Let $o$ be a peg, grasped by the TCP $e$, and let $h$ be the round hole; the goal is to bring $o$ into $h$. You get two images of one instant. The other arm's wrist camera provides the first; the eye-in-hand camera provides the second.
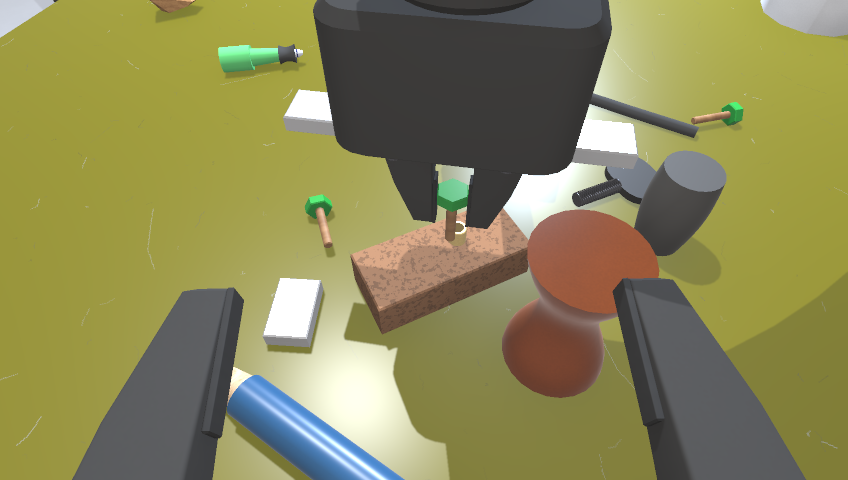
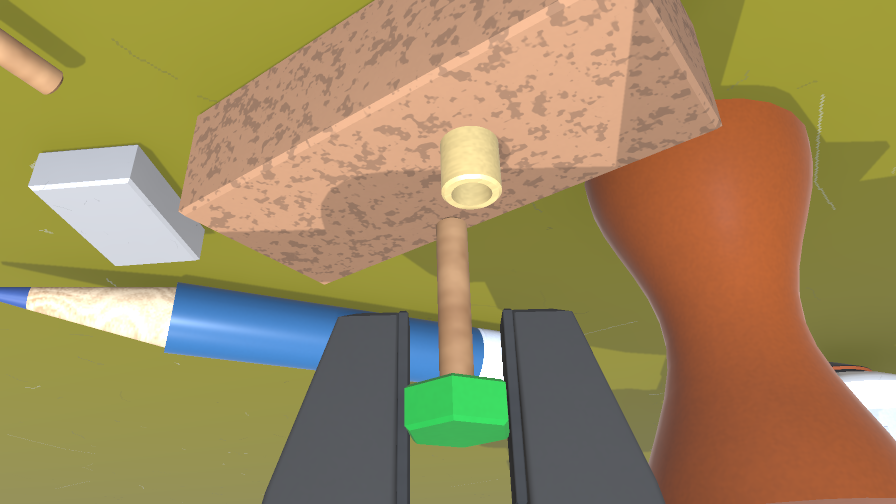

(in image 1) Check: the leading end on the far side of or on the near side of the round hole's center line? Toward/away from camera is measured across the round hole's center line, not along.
Near side
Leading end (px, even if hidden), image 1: [449, 238]
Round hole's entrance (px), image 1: [457, 227]
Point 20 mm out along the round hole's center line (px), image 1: [460, 194]
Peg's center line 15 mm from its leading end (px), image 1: [451, 214]
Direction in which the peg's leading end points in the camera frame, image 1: [0.00, 0.62, 0.78]
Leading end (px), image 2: [451, 223]
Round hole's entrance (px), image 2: [471, 194]
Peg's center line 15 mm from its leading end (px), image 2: [454, 324]
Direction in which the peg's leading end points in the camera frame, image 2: [-0.03, -0.87, 0.49]
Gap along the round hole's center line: 0.2 mm
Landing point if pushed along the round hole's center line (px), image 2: [451, 222]
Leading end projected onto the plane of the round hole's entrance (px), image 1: [449, 238]
